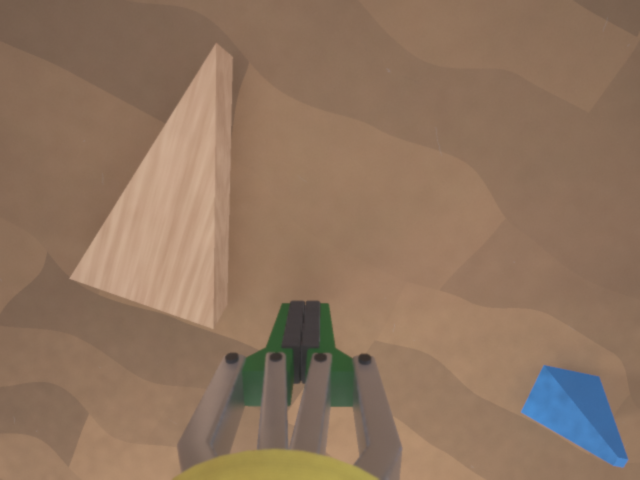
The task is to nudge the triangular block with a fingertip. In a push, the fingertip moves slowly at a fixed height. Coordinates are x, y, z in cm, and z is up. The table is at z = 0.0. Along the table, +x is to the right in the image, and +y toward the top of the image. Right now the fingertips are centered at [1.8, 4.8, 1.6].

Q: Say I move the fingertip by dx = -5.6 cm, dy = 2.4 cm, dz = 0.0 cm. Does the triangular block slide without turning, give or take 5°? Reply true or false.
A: false

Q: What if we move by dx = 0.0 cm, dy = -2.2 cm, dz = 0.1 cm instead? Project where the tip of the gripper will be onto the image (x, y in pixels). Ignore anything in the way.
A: [306, 358]
